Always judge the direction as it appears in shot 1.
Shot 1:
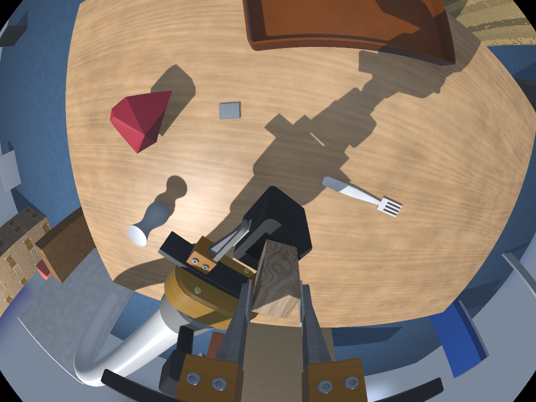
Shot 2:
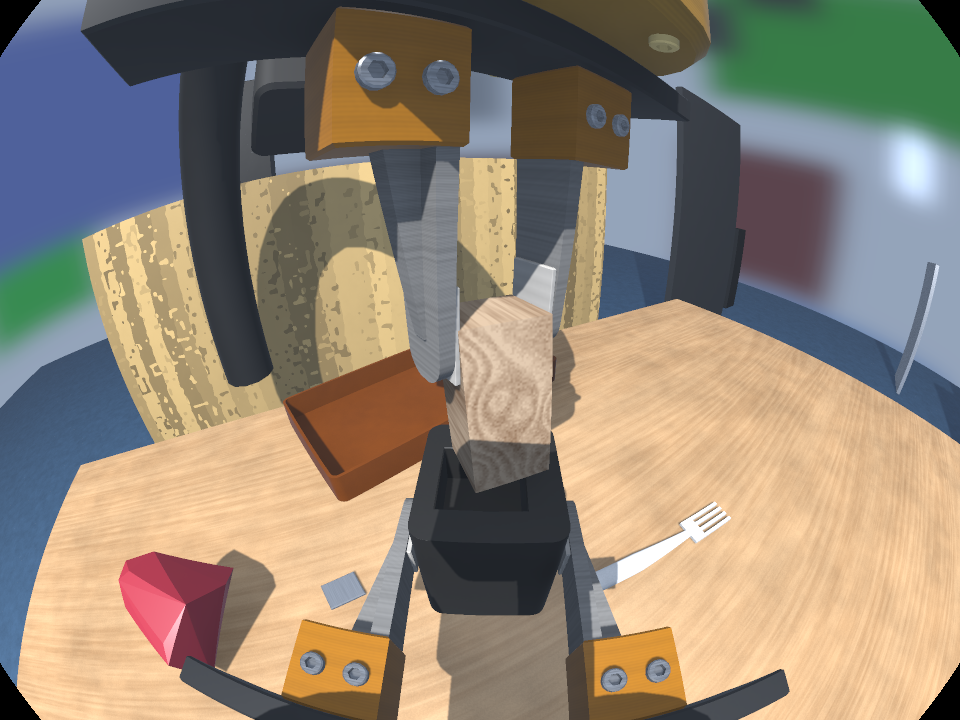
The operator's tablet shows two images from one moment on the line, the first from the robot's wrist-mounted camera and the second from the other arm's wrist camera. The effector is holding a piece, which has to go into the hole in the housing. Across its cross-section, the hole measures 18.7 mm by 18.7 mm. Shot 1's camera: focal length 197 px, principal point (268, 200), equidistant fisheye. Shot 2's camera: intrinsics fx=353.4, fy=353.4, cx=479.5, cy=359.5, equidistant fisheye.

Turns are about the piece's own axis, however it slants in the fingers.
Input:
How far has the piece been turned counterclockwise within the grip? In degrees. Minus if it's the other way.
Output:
-17

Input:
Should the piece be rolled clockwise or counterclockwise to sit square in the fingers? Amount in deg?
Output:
17 degrees counterclockwise
